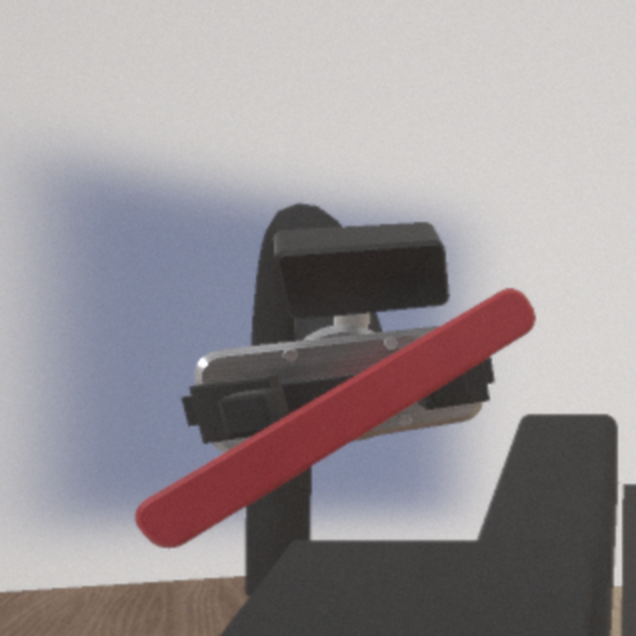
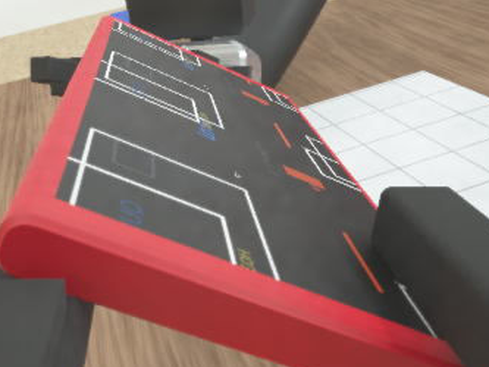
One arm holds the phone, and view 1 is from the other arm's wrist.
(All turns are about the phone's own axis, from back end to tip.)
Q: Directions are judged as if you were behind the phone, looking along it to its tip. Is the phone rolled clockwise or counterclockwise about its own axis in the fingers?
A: Clockwise
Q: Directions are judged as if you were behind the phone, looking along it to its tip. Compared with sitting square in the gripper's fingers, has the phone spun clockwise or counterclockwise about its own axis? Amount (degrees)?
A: 23 deg clockwise
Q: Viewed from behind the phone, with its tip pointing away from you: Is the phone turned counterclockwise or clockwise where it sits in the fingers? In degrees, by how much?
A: 23 deg clockwise
